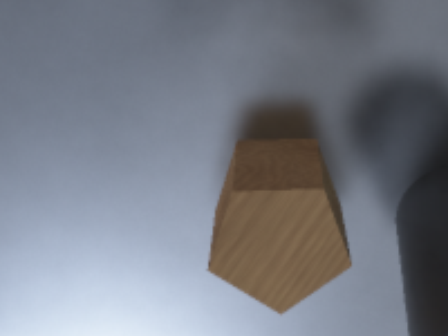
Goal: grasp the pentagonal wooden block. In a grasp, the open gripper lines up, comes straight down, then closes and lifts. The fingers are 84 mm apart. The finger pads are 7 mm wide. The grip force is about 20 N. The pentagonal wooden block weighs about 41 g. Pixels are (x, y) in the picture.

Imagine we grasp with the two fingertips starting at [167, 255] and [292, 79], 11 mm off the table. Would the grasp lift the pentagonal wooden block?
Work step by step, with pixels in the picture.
Way in: clear.
The fingers overlap it by 33 mm from their tips.
They only catch its edge, so the first finger pushes it aside.
Answer: No
